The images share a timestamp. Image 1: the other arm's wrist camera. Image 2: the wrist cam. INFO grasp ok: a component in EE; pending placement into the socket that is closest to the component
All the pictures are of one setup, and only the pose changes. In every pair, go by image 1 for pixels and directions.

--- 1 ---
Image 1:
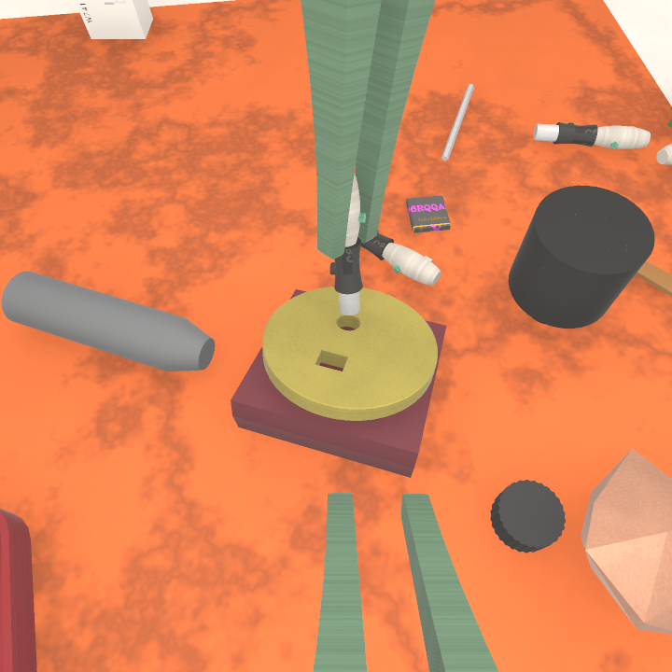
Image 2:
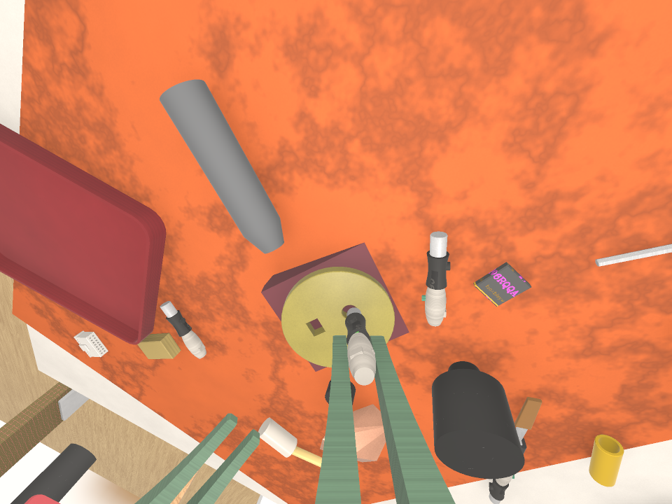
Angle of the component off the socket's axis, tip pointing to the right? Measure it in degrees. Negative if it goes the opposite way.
8.0
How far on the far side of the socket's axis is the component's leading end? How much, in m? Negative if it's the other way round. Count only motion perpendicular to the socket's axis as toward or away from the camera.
0.0026
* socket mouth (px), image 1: (348, 322)
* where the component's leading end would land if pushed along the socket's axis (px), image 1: (349, 317)

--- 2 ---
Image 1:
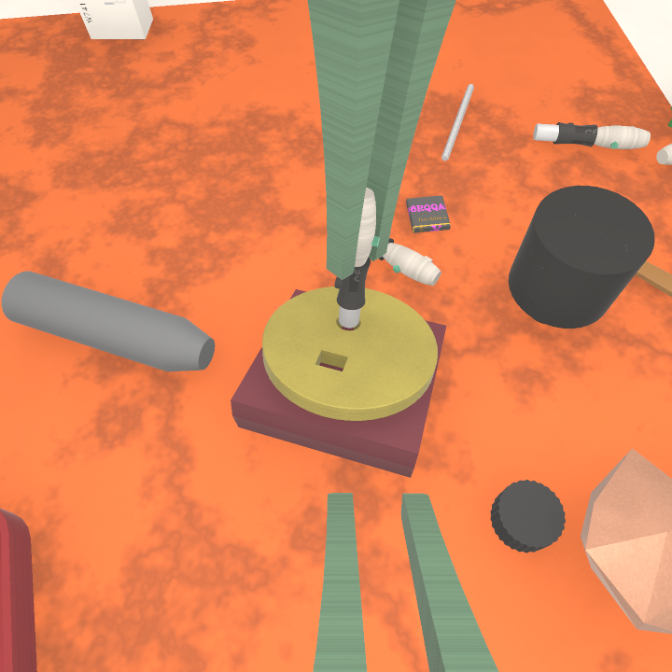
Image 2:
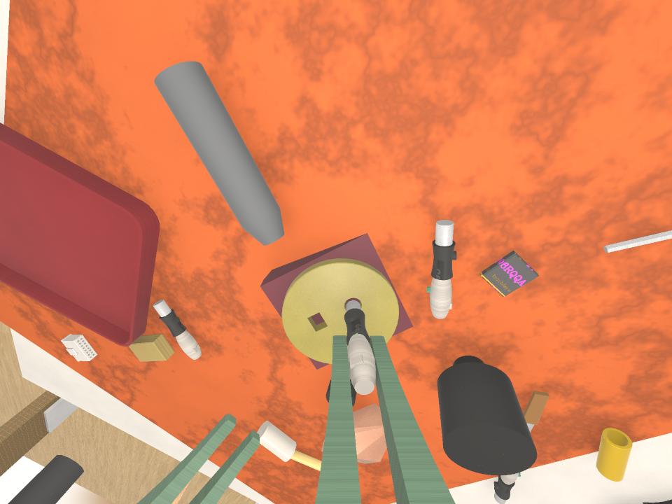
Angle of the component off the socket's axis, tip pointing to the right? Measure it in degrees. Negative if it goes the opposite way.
0.2
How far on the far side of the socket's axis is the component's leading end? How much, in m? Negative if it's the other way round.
-0.0001
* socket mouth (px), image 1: (348, 322)
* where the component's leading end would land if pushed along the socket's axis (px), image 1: (348, 322)
